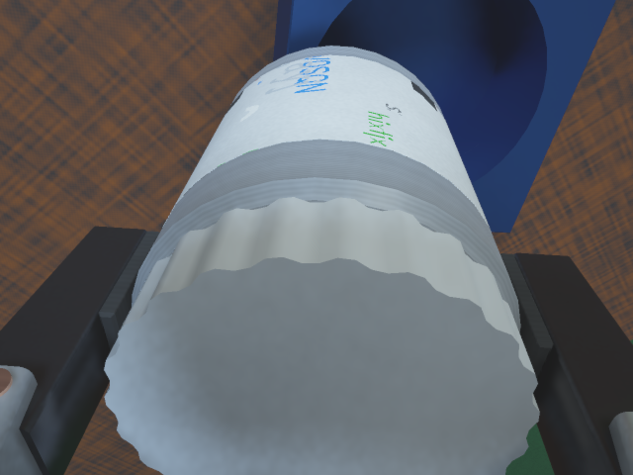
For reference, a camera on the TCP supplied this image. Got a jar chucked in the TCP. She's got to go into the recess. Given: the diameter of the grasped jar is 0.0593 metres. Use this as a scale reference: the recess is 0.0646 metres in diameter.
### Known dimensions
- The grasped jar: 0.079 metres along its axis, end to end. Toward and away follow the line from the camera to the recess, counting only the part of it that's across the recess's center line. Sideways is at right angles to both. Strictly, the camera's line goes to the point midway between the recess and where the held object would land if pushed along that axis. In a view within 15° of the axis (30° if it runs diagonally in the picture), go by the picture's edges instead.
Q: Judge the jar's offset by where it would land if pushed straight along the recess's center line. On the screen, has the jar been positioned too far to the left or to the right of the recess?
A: It has been positioned too far to the left.
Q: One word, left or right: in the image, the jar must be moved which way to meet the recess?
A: right
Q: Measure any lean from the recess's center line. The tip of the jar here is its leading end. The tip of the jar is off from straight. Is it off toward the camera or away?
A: away
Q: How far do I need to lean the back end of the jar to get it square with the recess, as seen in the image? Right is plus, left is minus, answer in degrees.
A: 8°
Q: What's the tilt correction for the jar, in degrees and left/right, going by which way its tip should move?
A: 8° left
